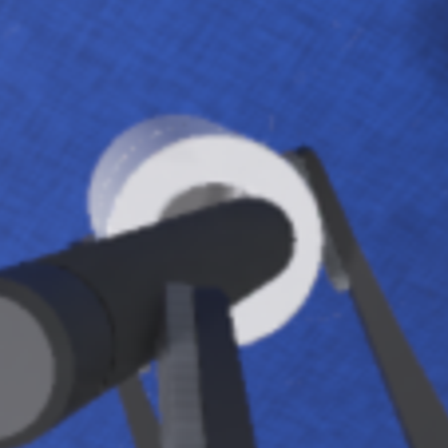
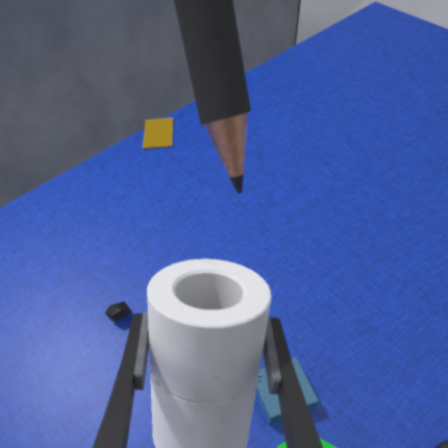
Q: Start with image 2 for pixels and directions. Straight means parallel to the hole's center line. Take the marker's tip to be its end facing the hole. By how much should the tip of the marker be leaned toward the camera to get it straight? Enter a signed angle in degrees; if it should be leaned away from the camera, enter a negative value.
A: -8.3°

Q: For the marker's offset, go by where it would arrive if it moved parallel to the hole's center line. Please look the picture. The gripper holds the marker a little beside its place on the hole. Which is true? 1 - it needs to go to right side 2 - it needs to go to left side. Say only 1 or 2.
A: 2

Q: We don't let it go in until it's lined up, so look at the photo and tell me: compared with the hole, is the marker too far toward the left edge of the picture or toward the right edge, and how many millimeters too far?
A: Toward the right edge, 5.7 mm

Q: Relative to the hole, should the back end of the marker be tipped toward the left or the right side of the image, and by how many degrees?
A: Toward the right side, 16.0 degrees

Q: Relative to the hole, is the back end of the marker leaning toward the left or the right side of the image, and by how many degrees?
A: Toward the left side, 16.0 degrees

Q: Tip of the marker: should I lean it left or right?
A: Left.

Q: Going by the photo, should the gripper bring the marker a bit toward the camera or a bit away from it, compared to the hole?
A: A bit toward the camera, 3.3 mm.

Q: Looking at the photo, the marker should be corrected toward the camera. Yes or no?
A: Yes

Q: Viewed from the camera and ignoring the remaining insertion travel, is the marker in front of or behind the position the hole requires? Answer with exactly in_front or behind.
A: behind
